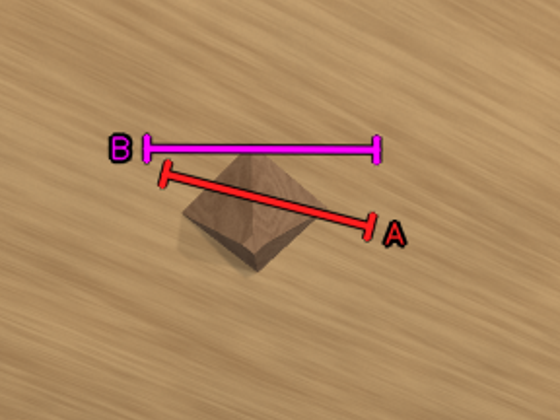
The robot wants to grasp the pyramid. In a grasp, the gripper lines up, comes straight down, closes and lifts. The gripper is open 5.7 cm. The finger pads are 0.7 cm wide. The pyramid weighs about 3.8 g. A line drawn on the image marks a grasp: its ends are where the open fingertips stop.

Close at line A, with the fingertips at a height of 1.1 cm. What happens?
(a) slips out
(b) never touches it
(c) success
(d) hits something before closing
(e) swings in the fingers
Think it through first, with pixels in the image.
Open fingertips: (165, 173) and (369, 226)
Way in: clear.
The fingers overlap it by 0.4 cm from their tips.
They meet a corner or a slope.
That's too steep for friction to hold.
Answer: a
